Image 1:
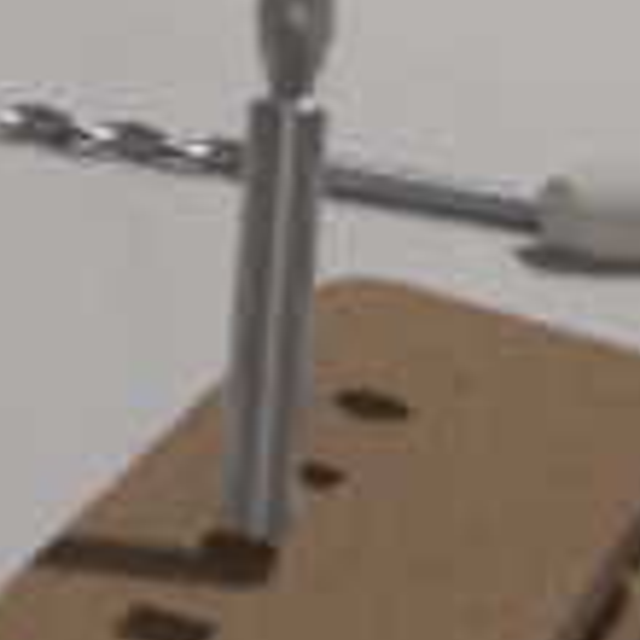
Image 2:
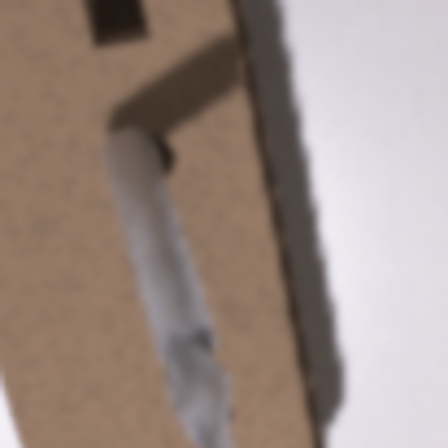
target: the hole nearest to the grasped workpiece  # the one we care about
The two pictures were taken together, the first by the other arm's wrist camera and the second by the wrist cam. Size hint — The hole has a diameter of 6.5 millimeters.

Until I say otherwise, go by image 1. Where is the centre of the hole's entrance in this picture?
[240, 547]
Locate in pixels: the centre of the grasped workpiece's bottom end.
[254, 539]
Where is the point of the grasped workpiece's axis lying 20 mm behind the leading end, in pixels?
[274, 282]
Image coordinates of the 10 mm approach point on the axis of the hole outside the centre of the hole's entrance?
[262, 432]
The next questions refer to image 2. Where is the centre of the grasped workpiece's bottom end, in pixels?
[127, 146]
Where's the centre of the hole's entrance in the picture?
[148, 159]
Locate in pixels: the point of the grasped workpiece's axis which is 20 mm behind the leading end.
[161, 259]
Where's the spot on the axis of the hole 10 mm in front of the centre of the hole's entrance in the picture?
[142, 193]
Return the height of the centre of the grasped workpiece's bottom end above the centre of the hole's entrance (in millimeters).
2
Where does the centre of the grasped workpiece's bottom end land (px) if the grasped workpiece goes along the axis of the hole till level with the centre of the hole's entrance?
[128, 139]
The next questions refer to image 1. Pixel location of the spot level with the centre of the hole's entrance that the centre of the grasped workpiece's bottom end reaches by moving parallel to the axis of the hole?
[249, 567]
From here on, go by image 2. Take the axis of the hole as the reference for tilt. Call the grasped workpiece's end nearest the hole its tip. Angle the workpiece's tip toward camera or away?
away
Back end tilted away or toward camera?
away
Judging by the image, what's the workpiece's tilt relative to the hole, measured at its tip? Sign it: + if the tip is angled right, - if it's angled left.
-17°
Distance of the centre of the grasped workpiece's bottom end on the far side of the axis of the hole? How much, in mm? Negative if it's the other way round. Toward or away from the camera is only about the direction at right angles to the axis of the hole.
-2
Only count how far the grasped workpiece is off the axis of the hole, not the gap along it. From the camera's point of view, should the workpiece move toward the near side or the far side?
Toward the far side.
